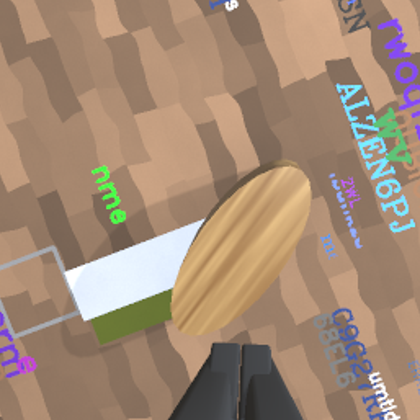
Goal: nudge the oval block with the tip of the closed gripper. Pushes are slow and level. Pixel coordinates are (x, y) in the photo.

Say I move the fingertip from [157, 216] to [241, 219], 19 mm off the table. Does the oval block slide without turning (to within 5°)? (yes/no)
no

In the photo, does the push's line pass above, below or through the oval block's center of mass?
Above it

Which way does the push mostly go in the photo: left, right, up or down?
right
